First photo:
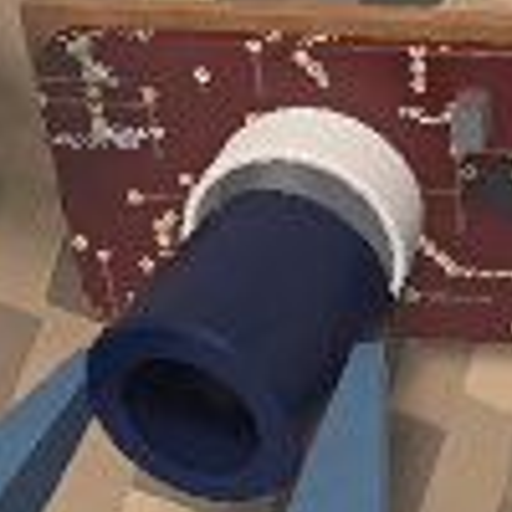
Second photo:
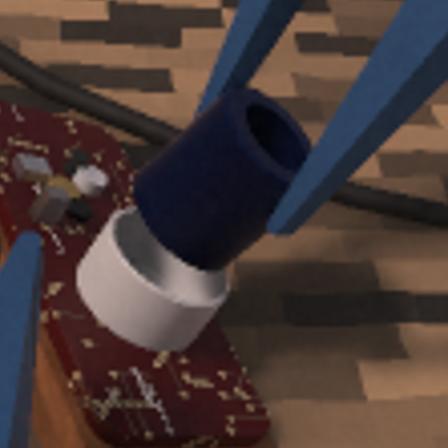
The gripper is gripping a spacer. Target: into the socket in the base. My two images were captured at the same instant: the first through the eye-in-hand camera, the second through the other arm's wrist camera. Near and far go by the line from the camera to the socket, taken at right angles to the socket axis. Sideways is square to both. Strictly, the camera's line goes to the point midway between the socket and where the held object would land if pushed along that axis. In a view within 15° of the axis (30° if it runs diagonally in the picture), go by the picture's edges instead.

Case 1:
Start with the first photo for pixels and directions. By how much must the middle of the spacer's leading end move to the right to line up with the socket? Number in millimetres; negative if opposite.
-2.0
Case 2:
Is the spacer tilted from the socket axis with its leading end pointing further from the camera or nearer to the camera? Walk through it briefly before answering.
If it were straight, the spacer would be seen about 33° from end-on
It's seen about 44° from end-on
Its tail end leans 44 - 33 = 11° further from the camera, so its leading end points nearer to the camera
Answer: Nearer
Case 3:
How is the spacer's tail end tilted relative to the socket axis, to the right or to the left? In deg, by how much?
6 deg left
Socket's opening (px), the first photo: [292, 254]
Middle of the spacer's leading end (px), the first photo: [295, 281]
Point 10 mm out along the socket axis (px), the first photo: [273, 290]
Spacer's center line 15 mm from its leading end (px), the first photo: [244, 347]
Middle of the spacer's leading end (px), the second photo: [184, 218]
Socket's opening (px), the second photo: [171, 255]
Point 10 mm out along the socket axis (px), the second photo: [194, 222]
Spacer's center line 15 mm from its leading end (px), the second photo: [230, 177]
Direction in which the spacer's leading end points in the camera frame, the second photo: [-0.70, 0.54, 0.46]
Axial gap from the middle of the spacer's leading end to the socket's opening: 8.7 mm
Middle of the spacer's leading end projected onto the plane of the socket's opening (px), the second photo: [163, 246]
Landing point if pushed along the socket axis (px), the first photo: [311, 250]
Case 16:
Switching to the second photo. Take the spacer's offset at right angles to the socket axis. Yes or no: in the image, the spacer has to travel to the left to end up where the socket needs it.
No
